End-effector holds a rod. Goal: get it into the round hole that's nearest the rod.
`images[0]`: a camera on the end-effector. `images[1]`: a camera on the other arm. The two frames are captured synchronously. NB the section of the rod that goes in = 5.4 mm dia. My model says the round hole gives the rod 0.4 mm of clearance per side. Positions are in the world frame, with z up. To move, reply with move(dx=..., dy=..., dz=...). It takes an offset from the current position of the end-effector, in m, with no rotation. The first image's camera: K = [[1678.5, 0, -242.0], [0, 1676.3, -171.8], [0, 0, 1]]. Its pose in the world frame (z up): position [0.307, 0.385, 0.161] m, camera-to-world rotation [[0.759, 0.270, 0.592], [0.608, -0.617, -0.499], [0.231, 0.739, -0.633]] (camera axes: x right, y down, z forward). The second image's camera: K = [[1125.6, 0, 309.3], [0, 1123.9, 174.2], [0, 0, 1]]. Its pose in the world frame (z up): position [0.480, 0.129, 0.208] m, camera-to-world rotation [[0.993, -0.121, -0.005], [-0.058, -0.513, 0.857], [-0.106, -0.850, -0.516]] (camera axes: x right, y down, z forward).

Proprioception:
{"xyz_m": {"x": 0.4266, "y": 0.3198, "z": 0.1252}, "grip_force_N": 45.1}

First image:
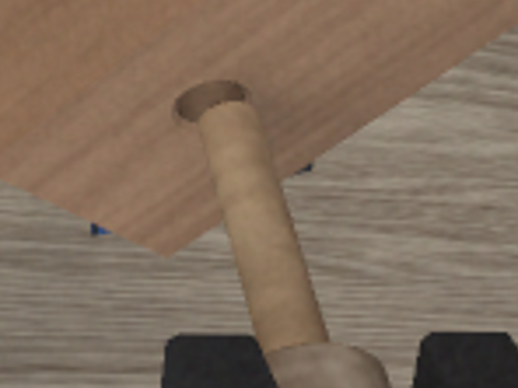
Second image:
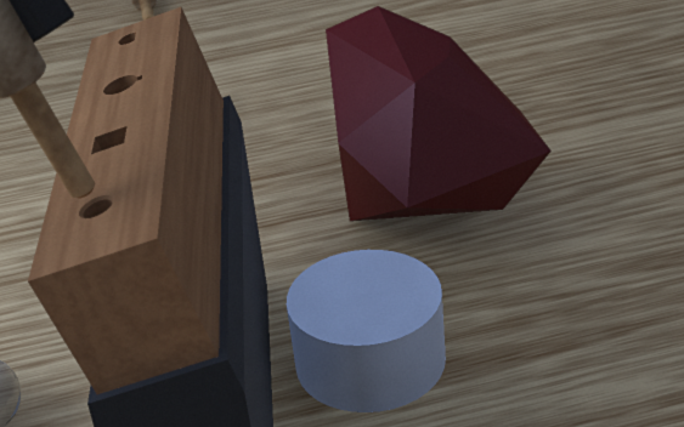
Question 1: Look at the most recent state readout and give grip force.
45.1 N
